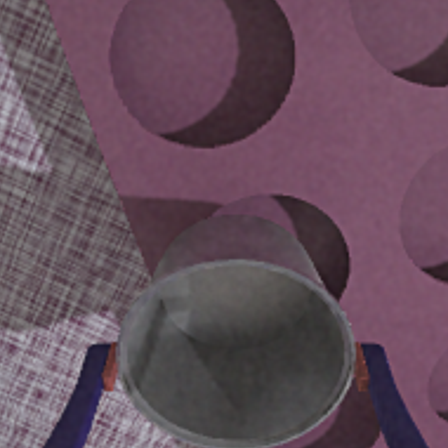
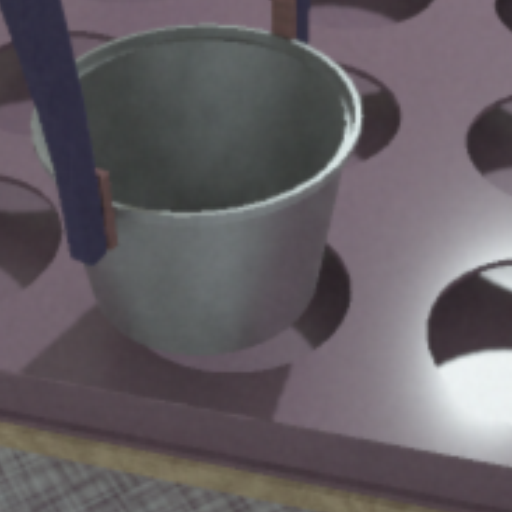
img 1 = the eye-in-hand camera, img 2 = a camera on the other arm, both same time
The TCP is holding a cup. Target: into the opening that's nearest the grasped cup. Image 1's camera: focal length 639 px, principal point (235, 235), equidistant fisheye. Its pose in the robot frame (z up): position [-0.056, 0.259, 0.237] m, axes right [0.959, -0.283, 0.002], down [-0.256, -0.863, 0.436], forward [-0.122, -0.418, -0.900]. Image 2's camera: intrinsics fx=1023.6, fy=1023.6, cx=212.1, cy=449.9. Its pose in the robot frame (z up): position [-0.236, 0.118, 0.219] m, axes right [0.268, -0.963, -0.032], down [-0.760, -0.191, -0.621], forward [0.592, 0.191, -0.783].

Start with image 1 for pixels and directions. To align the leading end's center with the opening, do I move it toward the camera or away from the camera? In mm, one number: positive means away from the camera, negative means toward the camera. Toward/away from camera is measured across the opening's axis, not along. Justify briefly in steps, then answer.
Image 1: leading end at (235, 286), opening at (268, 271)
Image 2: leading end at (204, 274), opening at (234, 286)
Let g be the gap along the axis, d the offset away from image 1's camera, and s the offset to the right in image 1
s ≈ -10.0 mm
In image 1 it looks 3.6 mm out along the axis: 0.49 g + 0.87 d + 0.05 s = 3.6
In image 2 it looks 2.8 mm out along the axis: 0.74 g - 0.33 d + 0.59 s = 2.8
Solving: g = 11.1 mm, d = -1.5 mm
So: +1.5

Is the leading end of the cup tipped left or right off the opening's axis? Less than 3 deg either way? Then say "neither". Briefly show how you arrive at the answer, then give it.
Leading end at (235, 286)
30 mm back along its center line: (235, 345)
If it were straight, that would be at (235, 345)
The difference has a component of 0.2 px left
At about 3.92 px/mm, that's 0.2 / 3.92 = 0.1 mm
Its rear end leans asin(0.1 / 30) = 0° that way
So: neither

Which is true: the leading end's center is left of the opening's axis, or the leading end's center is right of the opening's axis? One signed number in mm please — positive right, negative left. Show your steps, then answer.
Leading end at (235, 286), opening at (268, 271)
Gap along the axis ≈ 11.1 mm
Pushed straight in, it lands at (235, 268)
Its miss has a component of 32.2 px left
Scale that way ≈ 3.22 px/mm
Offset = 32.2 / 3.22 = 10.0 mm
So: -10.0

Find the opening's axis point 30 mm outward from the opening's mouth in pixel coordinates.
(273, 324)

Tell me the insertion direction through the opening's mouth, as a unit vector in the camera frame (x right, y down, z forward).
[0.00, -0.44, 0.90]

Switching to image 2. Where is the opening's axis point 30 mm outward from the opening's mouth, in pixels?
(232, 174)

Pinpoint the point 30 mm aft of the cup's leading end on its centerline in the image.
(197, 152)

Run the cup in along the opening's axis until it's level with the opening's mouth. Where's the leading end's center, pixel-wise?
(206, 312)

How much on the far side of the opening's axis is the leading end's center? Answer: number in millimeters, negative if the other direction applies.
-7.9

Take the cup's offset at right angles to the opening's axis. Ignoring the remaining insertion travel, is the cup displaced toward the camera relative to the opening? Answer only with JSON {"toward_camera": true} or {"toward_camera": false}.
{"toward_camera": true}

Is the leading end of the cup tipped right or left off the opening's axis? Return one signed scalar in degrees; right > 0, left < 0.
0

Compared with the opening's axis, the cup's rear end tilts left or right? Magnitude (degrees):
0 deg
